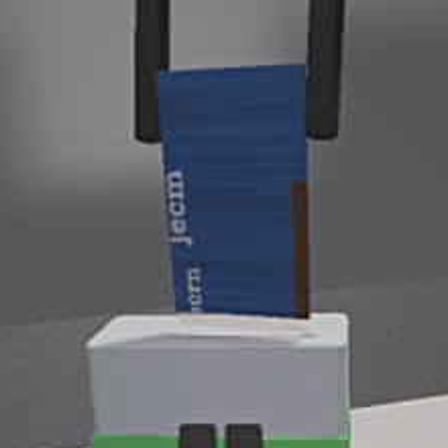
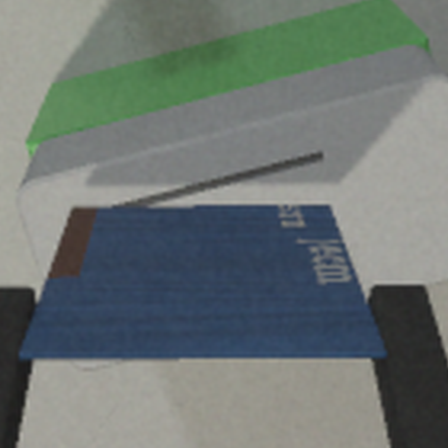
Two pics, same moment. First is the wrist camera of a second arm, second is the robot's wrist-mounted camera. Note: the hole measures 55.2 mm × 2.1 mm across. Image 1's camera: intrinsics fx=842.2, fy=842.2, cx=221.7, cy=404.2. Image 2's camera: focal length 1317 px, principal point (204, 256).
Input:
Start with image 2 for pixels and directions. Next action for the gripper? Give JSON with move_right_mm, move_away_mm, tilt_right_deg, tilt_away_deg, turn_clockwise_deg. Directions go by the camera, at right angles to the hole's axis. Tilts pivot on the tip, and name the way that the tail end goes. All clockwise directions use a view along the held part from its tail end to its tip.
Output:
{"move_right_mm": -0.4, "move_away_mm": -2.0, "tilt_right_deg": 1, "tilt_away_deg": 3, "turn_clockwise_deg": -15}
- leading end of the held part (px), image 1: (240, 315)
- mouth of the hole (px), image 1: (241, 336)
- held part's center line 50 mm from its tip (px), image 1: (233, 177)
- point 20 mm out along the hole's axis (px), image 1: (238, 283)
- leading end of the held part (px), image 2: (201, 207)
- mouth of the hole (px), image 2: (198, 188)
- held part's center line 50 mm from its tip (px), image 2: (202, 281)
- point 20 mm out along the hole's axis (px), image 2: (199, 216)
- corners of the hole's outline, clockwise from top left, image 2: (74, 215), (320, 151), (323, 160), (77, 224)
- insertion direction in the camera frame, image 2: [-0.02, -0.33, 0.94]
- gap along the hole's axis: 7.7 mm
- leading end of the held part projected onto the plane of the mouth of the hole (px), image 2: (200, 196)
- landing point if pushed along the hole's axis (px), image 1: (241, 335)

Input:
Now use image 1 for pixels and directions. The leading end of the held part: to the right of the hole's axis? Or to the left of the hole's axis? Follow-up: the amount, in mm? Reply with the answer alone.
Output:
right, 0.3 mm
